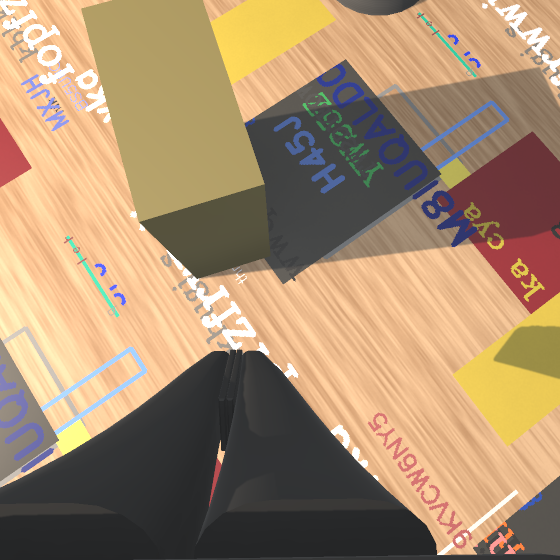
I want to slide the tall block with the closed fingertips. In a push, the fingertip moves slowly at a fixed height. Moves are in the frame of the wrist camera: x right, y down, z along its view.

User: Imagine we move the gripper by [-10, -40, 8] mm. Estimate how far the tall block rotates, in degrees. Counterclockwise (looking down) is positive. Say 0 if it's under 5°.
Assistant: 0

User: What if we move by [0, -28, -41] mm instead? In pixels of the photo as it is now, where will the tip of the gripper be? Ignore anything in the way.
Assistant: [206, 232]

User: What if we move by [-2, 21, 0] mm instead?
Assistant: [228, 460]
